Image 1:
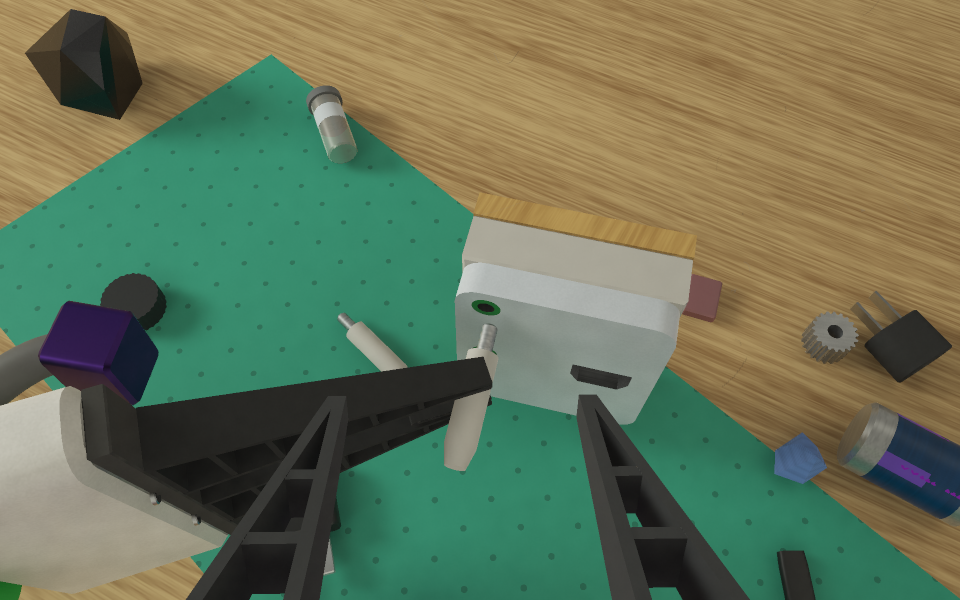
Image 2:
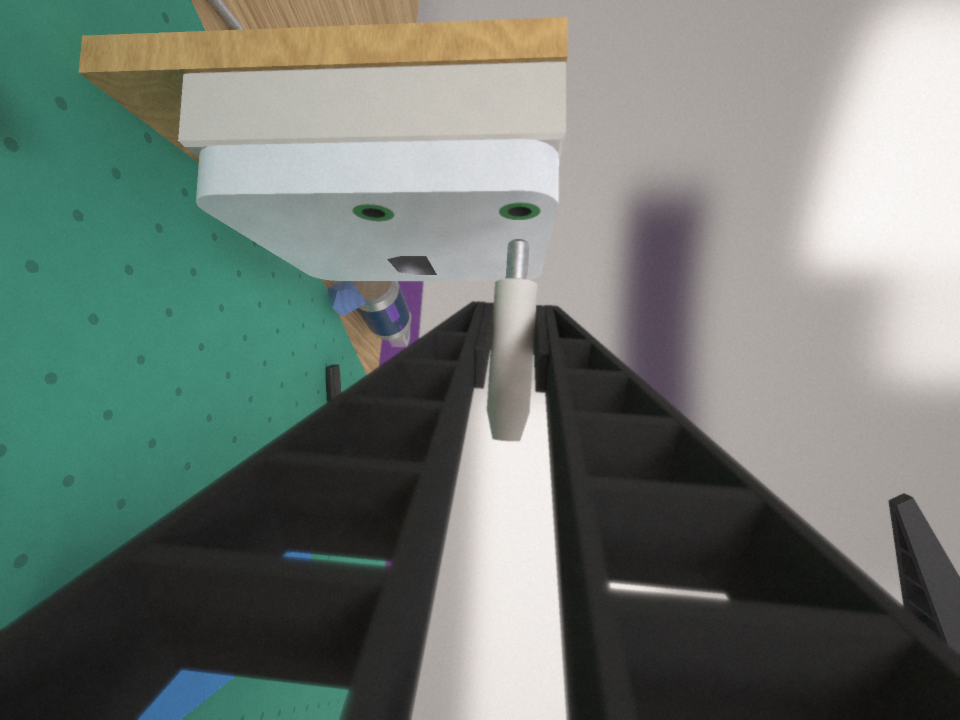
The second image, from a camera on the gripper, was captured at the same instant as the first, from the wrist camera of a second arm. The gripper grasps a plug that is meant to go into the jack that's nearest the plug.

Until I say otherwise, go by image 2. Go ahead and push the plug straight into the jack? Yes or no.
No. Swing the plug's tail end 3 degrees right, pivoting on its leading end. Move the plug 3.1 mm toward the camera. Then push it straight in.
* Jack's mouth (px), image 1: [486, 307]
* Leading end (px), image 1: [490, 326]
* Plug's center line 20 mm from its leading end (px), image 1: [476, 379]
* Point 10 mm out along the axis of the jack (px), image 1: [479, 332]
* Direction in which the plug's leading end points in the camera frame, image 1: [0.23, -0.87, 0.43]
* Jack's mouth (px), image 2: [519, 211]
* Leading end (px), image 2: [518, 241]
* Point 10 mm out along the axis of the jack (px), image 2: [519, 250]
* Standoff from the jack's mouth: 6.5 mm
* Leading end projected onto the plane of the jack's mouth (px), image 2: [519, 216]
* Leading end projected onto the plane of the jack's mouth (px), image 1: [494, 309]
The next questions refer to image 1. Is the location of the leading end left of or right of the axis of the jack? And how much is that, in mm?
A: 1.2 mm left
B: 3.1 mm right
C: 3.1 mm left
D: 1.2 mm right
B
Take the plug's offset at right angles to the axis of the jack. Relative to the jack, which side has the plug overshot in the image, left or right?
Right
